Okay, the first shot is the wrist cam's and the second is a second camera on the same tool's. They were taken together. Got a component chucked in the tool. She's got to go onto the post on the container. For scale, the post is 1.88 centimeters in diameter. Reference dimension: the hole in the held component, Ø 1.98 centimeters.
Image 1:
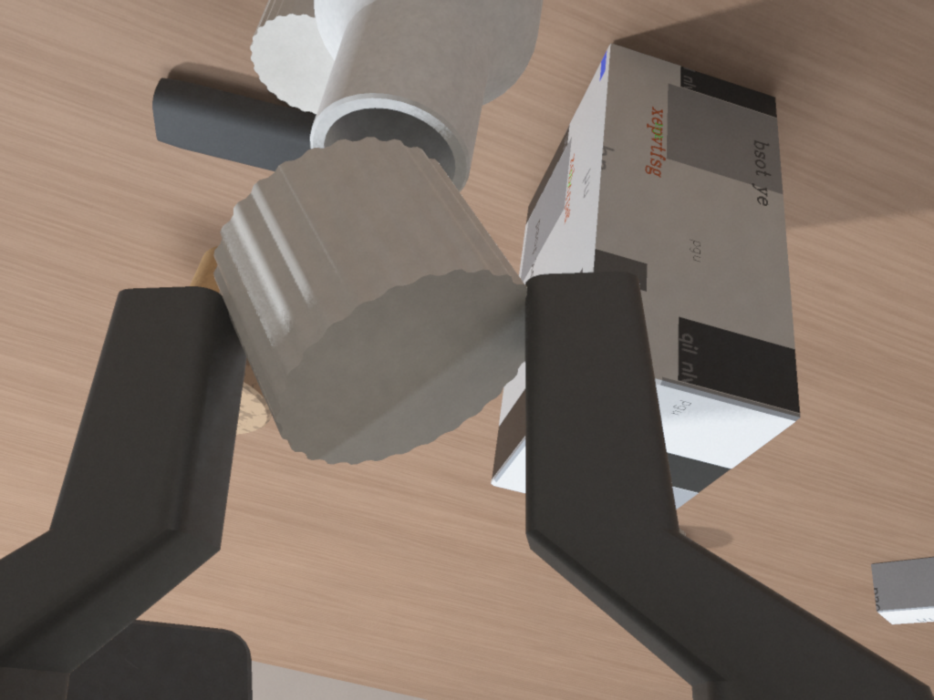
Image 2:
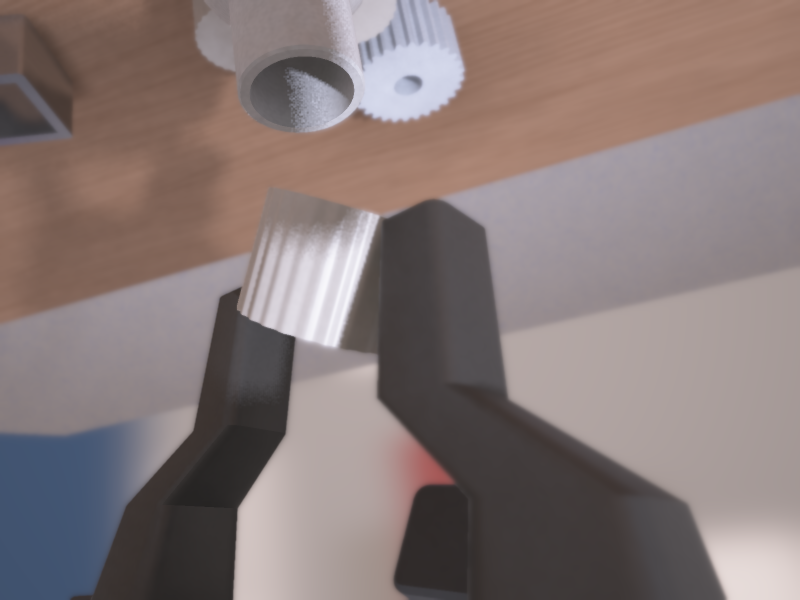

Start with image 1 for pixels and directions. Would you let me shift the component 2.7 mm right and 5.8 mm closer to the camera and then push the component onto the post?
No. That move goes the wrong way. Tilt the component's back end 32° left and 14° farther from the camera, pivoting on its leading end. Move the component 2.7 mm right and 5.8 mm farther from the camera. Then guide it straight on.
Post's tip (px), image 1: (389, 159)
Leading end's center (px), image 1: (340, 244)
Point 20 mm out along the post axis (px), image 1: (353, 298)
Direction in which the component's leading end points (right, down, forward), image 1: [-0.45, -0.72, 0.53]
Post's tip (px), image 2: (302, 95)
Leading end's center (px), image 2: (353, 212)
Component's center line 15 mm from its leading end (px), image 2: (326, 310)
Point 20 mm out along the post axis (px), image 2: (320, 214)
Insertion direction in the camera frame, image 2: [-0.17, -0.93, 0.32]
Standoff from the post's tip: 18.1 mm
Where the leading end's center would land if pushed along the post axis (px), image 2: (336, 109)
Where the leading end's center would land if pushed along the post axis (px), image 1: (376, 117)
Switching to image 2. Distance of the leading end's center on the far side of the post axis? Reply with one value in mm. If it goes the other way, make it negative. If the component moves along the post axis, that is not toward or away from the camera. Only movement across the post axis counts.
4.3
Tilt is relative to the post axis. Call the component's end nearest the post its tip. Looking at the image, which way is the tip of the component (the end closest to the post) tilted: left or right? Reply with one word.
right
